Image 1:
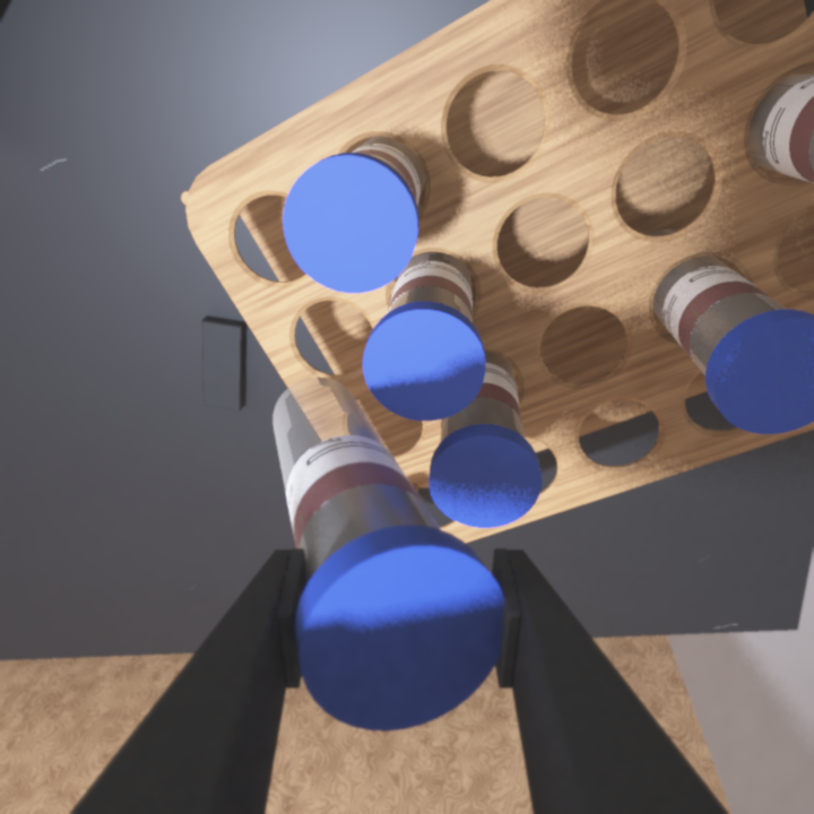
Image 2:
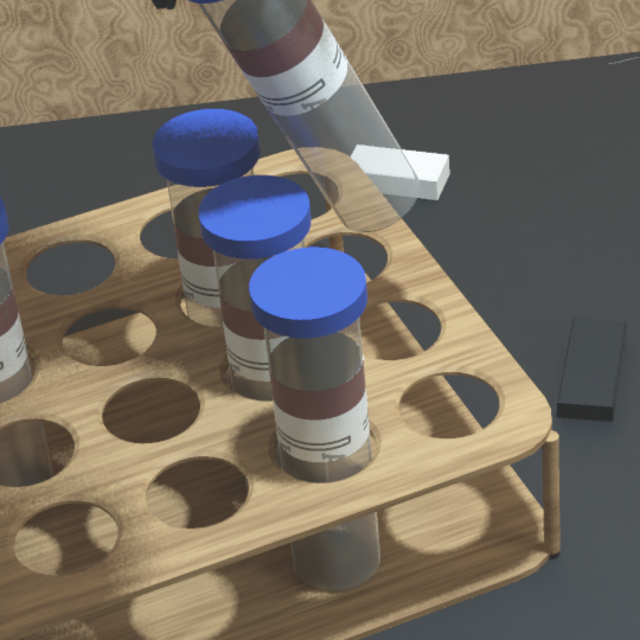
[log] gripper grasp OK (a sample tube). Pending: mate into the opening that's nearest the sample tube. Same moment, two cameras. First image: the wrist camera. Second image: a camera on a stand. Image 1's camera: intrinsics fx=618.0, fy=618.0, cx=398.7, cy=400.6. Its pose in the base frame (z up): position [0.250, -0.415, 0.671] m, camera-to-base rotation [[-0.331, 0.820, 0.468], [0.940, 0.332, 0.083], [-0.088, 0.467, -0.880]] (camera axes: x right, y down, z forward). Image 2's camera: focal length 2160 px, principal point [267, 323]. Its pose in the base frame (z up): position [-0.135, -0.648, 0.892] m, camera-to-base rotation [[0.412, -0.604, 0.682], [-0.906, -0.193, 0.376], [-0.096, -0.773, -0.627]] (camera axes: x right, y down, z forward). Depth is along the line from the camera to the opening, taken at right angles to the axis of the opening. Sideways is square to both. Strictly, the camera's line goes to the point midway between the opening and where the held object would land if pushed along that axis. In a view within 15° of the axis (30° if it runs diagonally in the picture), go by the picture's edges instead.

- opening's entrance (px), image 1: [333, 340]
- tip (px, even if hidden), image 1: [316, 417]
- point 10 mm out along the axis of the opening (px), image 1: [328, 351]
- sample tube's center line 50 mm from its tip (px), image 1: [342, 481]
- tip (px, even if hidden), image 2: [379, 199]
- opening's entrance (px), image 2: [392, 326]
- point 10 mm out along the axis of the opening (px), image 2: [390, 301]
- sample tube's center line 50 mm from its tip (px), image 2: [311, 91]
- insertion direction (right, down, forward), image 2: [0.10, 0.77, 0.63]
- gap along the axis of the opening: 43.1 mm
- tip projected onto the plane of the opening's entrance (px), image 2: [388, 308]
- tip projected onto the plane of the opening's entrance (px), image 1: [339, 362]
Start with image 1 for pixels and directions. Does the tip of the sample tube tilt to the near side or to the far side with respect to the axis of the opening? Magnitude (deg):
far side, 18°
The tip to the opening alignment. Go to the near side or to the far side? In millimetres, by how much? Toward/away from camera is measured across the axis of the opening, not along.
near side, 7.3 mm
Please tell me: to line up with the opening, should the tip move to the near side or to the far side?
near side
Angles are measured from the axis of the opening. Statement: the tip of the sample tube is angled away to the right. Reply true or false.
false
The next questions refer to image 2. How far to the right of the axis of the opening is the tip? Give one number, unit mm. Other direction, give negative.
-1.0
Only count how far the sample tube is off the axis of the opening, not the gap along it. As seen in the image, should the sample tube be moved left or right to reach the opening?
Right
